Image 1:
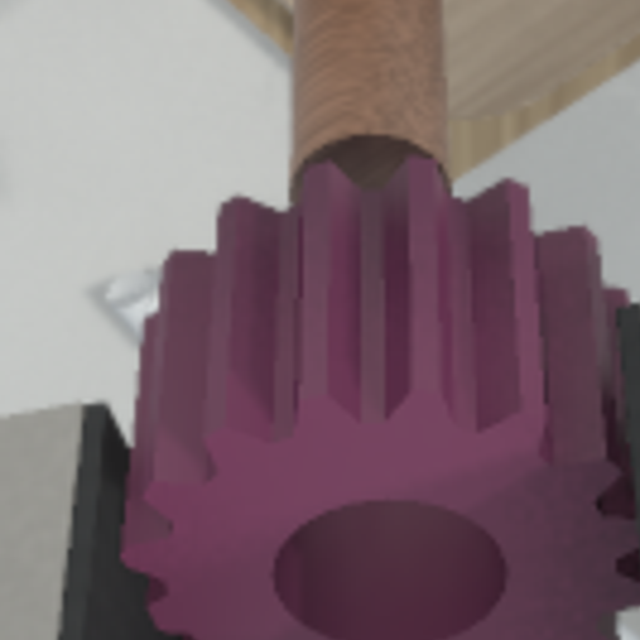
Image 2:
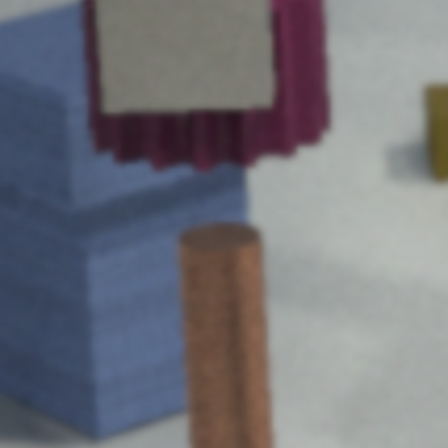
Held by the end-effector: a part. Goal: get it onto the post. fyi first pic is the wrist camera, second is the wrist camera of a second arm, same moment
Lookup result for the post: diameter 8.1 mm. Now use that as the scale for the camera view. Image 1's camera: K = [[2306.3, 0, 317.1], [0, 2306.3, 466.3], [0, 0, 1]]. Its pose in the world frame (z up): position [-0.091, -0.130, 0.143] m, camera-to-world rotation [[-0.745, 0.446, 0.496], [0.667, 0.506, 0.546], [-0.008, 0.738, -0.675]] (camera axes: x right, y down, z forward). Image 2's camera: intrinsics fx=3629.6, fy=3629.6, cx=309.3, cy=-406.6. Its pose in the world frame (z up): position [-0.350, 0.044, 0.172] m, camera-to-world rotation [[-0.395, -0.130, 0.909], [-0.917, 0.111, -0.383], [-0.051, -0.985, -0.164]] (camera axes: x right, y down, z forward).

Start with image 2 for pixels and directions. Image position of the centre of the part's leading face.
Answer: (210, 133)
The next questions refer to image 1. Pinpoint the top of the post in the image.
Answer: (370, 197)
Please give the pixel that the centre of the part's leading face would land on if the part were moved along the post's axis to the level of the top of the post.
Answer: (384, 198)
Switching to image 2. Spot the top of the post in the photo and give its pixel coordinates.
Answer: (219, 236)
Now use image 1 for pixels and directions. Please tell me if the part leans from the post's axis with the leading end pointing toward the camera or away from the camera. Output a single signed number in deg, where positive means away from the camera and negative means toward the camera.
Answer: 0
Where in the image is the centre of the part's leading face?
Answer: (387, 345)
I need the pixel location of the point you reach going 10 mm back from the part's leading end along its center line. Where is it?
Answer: (389, 507)
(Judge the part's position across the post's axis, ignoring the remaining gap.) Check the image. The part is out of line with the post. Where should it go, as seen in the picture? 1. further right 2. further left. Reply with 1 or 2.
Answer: 2
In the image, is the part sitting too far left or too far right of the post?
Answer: Right
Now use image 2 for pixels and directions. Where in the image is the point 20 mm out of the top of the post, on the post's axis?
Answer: (207, 32)
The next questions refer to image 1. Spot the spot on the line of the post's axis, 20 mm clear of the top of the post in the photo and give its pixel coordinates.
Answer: (373, 499)
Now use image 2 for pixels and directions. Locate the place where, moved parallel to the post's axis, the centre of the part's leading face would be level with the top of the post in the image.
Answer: (216, 239)
